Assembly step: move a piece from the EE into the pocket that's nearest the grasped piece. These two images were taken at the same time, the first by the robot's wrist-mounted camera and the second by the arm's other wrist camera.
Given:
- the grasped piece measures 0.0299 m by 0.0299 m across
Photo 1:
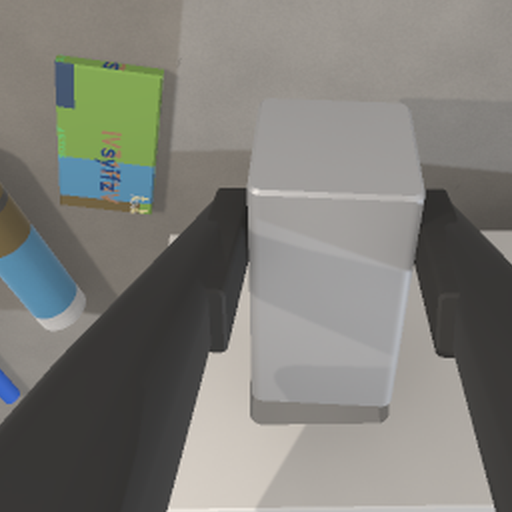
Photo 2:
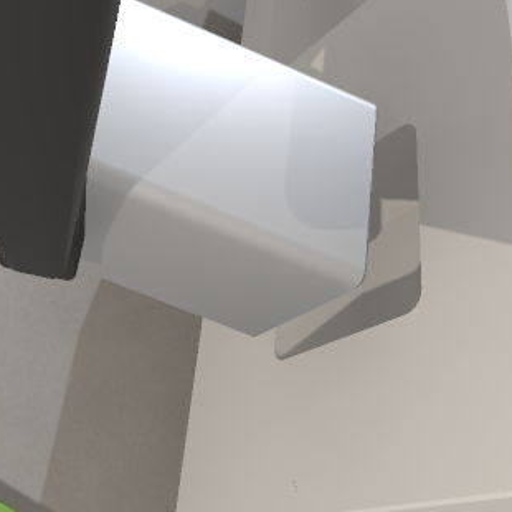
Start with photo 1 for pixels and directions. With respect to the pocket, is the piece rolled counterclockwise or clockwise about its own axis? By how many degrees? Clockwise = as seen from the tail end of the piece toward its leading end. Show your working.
Across its leading end, its midline runs from [259, 344] to [384, 350]
Matched to the pocket, that would run from [259, 347] to [383, 347]
So it's rolled about 3° clockwise
=> Clockwise, 3 deg

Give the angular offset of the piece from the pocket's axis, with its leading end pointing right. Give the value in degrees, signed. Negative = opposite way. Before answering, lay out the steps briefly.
Leading end at [321, 347]
50 mm back along its center line: [333, 176]
If it were straight, that would be at [329, 196]
The difference has a component of 2.6 px right
At about 5.42 px/mm, that's 2.6 / 5.42 = 0.5 mm
Its tail end leans asin(0.5 / 50) = 1° that way, so its leading end points left
=> -1

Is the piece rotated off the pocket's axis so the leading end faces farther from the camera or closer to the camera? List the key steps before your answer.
If it were straight, the piece would be seen about 32° from end-on
It's seen about 38° from end-on
Its tail end leans 38 - 32 = 6° farther from the camera, so its leading end points closer to the camera
=> Closer
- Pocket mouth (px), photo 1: [316, 360]
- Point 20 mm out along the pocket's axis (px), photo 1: [319, 310]
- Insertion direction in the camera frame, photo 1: [0.01, 0.75, 0.66]
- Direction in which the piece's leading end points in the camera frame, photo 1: [-0.01, 0.82, 0.58]
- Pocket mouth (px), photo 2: [342, 243]
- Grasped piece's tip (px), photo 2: [314, 224]
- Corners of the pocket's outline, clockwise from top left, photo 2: [286, 197], [415, 117], [422, 308], [272, 364]
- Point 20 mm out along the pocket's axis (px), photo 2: [232, 191]
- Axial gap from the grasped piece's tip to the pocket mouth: 5.2 mm
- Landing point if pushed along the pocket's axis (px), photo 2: [342, 238]
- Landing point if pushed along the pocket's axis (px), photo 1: [321, 360]

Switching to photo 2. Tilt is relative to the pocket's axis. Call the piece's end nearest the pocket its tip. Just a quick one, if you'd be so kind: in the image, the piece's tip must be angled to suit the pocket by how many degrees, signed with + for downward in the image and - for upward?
+3°

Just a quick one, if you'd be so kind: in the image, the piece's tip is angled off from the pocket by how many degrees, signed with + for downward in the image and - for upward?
-3°
